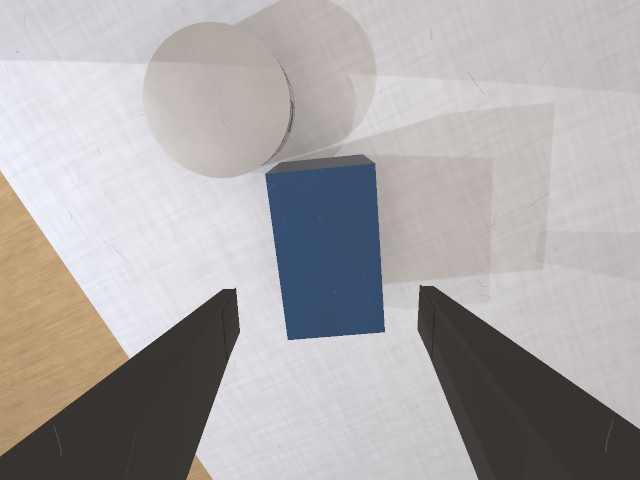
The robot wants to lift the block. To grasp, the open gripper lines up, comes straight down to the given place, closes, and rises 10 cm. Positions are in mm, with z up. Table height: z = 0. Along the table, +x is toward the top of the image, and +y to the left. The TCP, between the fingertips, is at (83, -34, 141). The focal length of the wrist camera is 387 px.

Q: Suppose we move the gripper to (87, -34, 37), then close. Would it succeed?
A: Yes

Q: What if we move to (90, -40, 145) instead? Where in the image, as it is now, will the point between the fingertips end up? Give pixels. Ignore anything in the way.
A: (346, 295)

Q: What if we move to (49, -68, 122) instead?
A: (406, 360)

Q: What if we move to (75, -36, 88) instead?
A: (331, 277)

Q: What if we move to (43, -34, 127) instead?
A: (327, 380)

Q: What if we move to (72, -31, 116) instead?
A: (320, 306)

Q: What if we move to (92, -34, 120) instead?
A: (327, 267)

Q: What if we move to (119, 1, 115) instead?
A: (243, 200)

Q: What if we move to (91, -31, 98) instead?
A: (322, 252)
